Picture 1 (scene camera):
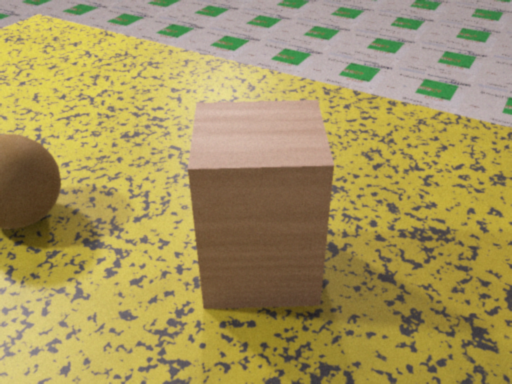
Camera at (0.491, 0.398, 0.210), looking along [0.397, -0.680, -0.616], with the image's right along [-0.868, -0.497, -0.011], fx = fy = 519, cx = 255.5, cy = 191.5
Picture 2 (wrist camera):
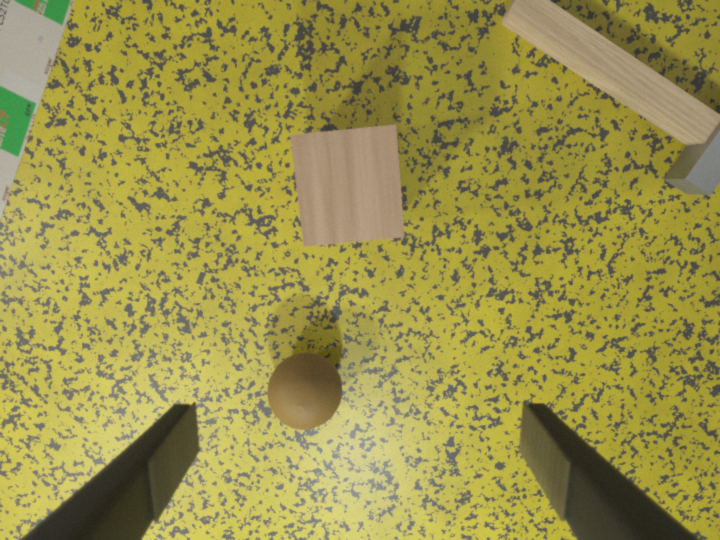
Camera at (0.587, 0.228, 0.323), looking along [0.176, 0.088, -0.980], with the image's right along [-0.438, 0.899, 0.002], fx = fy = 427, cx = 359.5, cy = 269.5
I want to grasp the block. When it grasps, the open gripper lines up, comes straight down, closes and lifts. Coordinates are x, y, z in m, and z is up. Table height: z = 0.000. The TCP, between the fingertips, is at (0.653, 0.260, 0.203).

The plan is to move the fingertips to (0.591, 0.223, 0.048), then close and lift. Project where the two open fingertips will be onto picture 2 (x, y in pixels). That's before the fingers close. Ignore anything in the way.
(270, 187) and (428, 187)

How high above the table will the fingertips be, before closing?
0.048 m

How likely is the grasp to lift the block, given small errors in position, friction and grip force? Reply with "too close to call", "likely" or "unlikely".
likely
